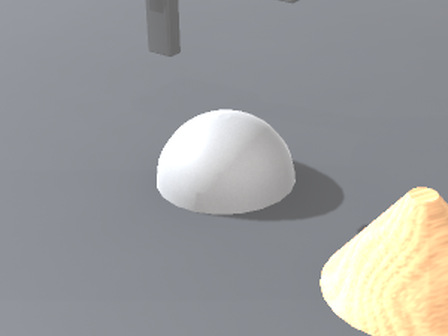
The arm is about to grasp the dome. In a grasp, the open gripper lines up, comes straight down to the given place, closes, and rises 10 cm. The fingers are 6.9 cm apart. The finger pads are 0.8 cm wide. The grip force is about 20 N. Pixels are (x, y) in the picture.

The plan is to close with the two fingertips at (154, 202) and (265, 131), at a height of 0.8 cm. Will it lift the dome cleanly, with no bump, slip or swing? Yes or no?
Yes
